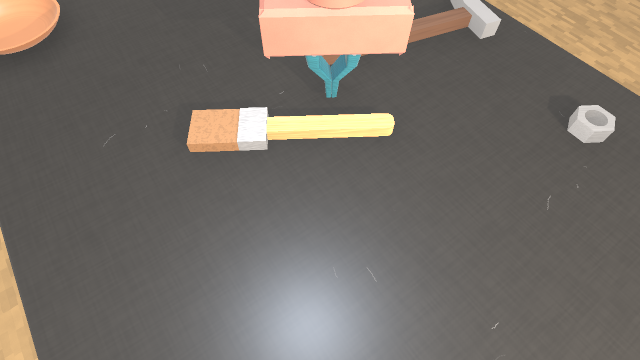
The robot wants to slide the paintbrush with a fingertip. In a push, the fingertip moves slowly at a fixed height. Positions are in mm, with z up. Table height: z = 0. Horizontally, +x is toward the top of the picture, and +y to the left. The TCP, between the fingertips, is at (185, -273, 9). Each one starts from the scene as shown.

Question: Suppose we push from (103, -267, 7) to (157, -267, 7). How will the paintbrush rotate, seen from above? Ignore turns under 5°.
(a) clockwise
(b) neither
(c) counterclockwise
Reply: c

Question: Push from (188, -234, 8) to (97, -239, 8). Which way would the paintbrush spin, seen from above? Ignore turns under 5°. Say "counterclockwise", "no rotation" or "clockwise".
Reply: clockwise

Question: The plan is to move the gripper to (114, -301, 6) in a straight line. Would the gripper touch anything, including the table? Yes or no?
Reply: Yes

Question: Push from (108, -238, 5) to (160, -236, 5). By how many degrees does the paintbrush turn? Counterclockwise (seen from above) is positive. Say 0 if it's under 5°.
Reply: 28

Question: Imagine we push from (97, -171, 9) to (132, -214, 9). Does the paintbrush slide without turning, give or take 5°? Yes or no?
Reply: No
